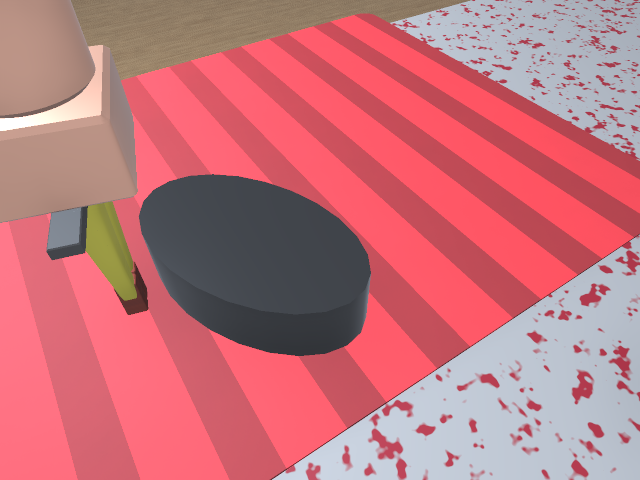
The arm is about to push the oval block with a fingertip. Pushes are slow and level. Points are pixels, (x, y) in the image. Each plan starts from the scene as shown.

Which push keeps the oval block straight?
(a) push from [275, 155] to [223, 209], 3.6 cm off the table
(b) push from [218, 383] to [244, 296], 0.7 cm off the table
(b)
